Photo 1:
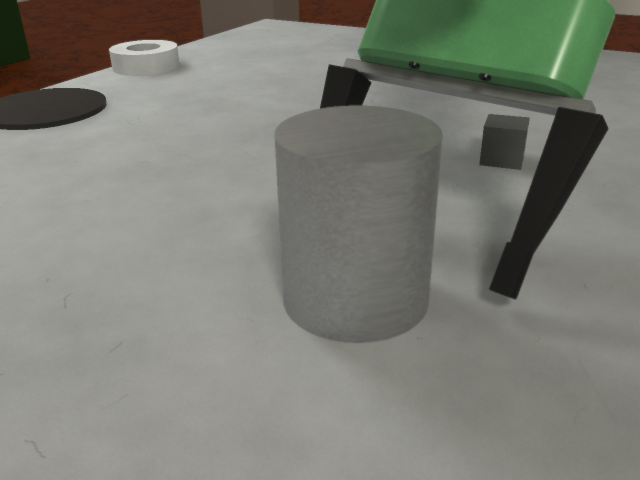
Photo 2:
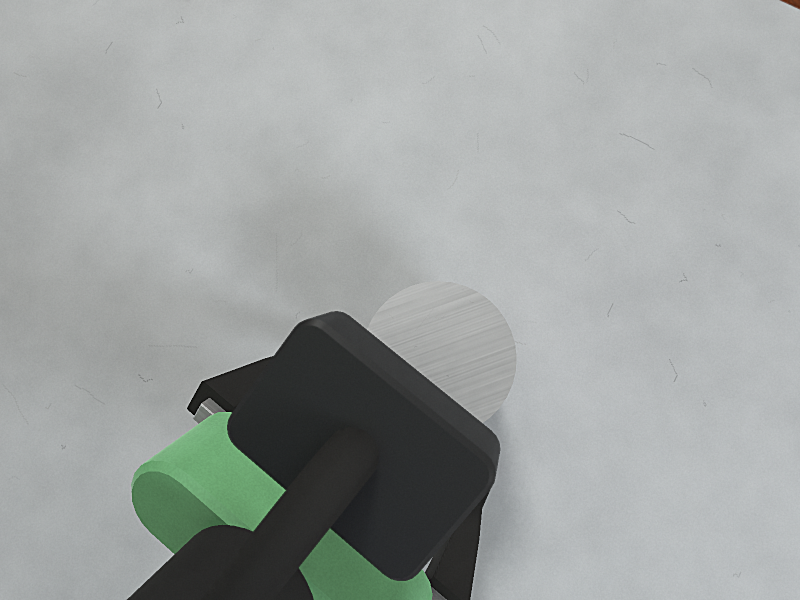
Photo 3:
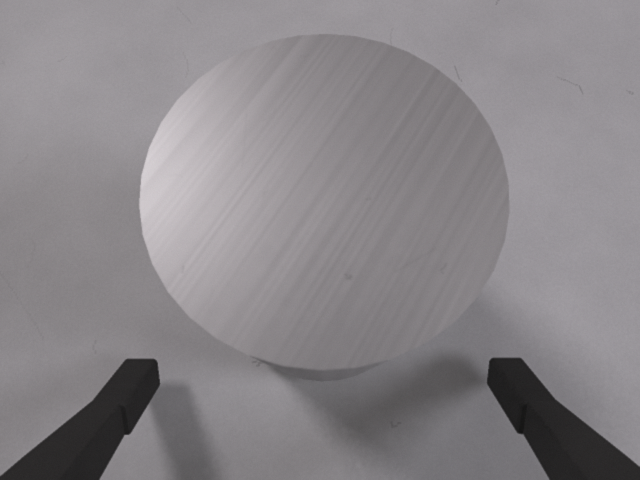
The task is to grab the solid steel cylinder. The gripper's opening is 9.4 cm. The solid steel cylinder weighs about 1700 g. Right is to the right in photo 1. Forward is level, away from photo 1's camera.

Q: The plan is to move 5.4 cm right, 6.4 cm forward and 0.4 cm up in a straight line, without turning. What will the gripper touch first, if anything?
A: Nothing
